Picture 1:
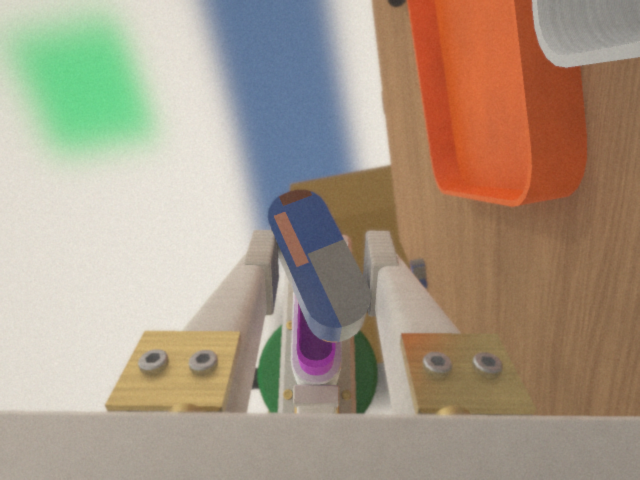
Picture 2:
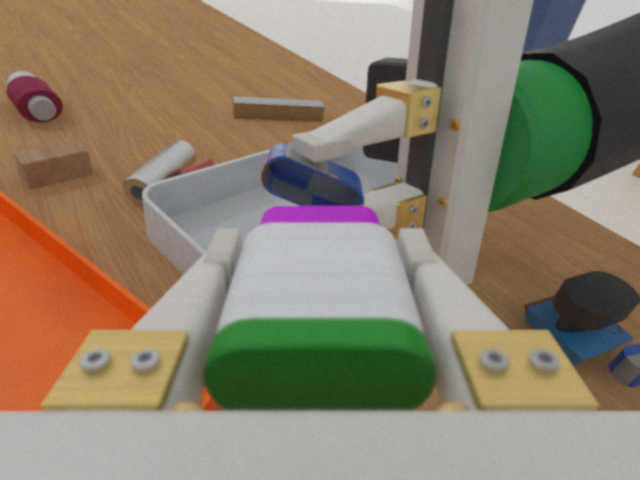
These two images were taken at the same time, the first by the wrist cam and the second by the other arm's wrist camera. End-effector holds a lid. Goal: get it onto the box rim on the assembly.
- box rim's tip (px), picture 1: (316, 312)
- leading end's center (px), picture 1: (317, 275)
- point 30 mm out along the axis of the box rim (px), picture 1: (315, 279)
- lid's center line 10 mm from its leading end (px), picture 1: (316, 261)
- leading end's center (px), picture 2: (313, 190)
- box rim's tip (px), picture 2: (319, 224)
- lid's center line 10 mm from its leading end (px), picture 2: (313, 180)
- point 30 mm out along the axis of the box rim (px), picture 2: (319, 186)
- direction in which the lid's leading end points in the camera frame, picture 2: [0.00, 0.50, -0.87]
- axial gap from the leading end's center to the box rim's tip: 26.9 mm
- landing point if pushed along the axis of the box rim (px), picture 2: (312, 225)
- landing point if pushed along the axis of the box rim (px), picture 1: (317, 305)

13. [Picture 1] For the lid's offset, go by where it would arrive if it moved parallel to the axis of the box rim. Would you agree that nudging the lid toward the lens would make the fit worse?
No

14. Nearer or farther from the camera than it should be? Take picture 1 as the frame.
farther

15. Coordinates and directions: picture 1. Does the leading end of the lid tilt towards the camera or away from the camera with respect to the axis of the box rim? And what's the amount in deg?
0°

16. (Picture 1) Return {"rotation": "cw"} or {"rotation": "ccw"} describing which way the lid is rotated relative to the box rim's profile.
{"rotation": "ccw"}

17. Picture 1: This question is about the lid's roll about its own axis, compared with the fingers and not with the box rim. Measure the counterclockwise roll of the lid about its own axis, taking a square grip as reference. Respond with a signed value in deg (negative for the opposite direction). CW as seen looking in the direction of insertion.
24

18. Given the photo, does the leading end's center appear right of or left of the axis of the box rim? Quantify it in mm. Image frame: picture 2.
left, 2.4 mm
